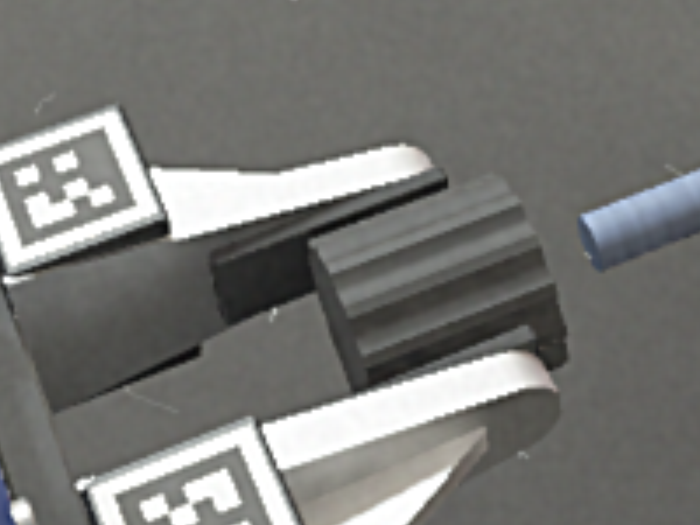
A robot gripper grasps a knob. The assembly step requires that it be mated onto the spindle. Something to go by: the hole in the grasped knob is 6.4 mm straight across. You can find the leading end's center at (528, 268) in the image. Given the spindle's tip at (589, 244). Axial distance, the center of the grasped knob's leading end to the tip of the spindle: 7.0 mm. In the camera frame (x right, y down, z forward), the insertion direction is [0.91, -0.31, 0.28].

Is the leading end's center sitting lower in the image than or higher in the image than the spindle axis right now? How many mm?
0.0 mm
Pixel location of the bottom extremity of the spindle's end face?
(600, 272)
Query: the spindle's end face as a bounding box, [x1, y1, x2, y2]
[577, 217, 602, 272]
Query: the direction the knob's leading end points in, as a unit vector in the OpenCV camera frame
[0.91, -0.31, 0.26]
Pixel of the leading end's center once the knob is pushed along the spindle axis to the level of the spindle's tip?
(589, 244)
